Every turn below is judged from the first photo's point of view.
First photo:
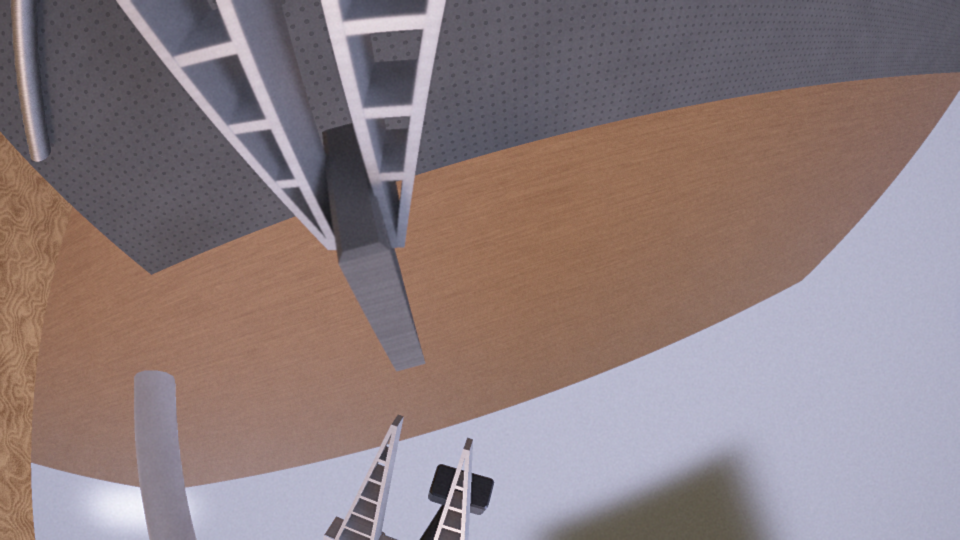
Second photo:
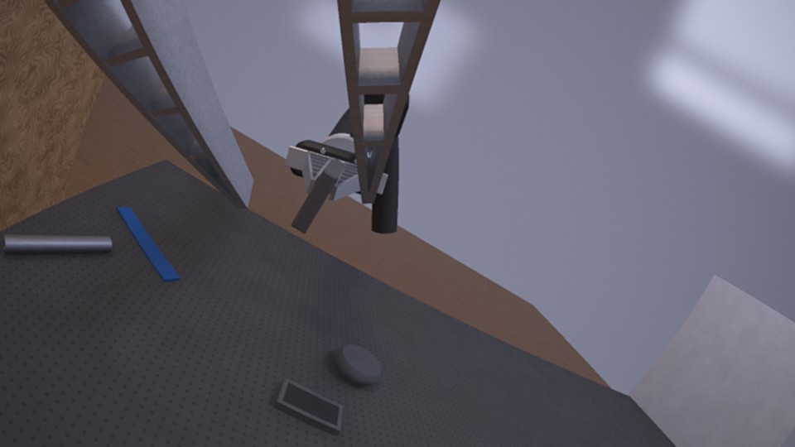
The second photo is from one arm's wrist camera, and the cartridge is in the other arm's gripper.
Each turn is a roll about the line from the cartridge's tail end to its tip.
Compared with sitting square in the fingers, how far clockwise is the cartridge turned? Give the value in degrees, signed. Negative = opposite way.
-15
